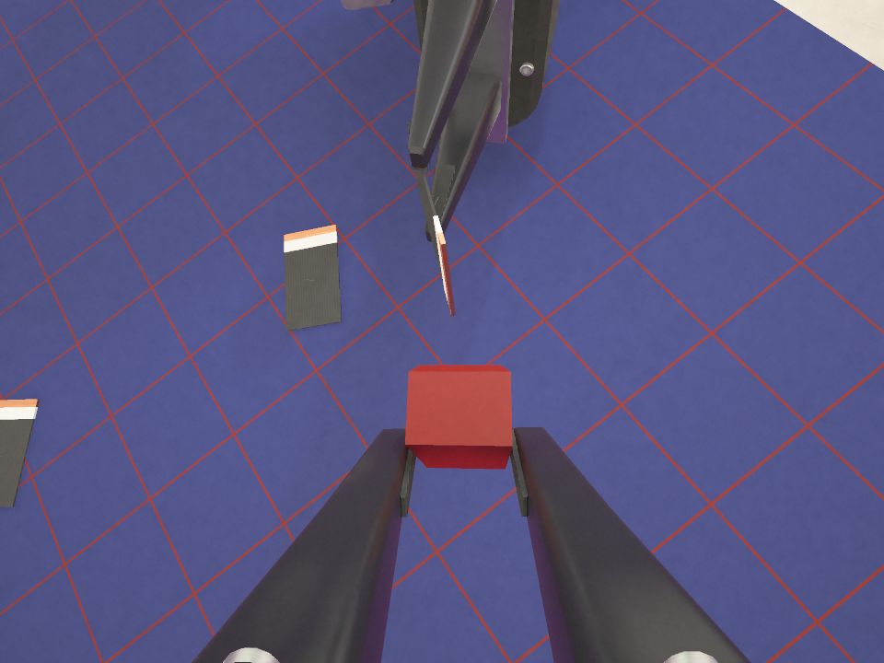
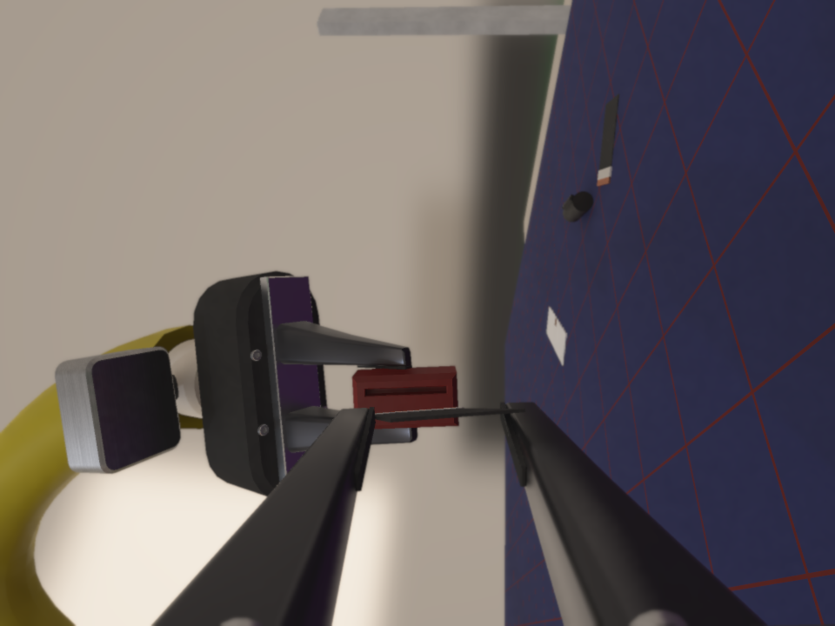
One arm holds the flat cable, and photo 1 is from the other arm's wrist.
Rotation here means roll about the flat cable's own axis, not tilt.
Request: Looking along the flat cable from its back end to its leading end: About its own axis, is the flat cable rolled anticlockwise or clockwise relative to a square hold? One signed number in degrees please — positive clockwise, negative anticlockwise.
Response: -2
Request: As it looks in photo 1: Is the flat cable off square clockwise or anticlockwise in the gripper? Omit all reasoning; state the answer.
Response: clockwise
